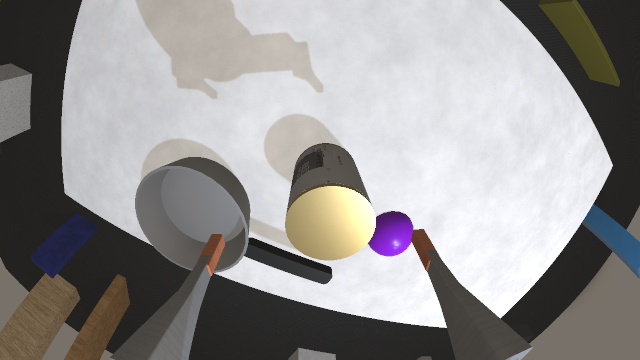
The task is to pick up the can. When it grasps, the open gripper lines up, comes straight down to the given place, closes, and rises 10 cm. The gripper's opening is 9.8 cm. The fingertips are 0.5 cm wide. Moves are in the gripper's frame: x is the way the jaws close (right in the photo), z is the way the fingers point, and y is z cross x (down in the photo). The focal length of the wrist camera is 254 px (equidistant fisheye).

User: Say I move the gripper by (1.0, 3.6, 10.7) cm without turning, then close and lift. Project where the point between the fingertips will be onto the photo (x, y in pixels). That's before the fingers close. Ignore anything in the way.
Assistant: (327, 198)

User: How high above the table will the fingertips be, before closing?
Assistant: 7.0 cm

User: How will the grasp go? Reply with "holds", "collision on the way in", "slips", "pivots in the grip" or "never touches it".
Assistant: holds

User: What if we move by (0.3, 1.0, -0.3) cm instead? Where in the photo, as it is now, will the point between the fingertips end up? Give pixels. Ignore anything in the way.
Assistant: (324, 258)

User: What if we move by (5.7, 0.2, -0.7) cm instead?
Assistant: (429, 245)
